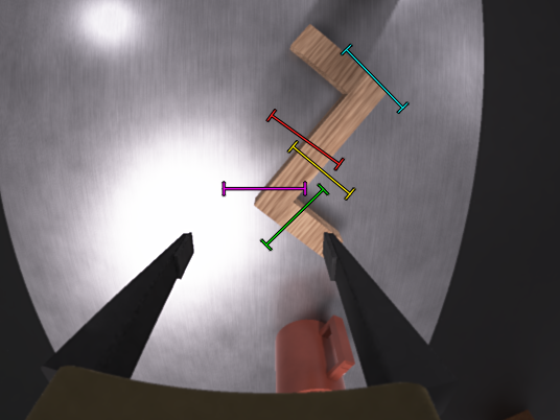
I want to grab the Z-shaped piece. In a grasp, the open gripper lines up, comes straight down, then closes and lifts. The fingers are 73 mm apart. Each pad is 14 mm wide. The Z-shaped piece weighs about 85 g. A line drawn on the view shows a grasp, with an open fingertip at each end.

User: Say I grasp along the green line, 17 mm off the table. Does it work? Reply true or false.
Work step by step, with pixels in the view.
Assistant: Open fingertips: (266, 244) and (323, 189)
Way in: clear.
The fingers overlap it by 5 mm from their tips.
Width at the pads: 24 mm
Once gripped, the pads press on it head-on.
Weight: about 85 g
Center of mass: (318, 146), 66 mm horizontally from the middle of where it's gripped
The pads can hold that.
Answer: true
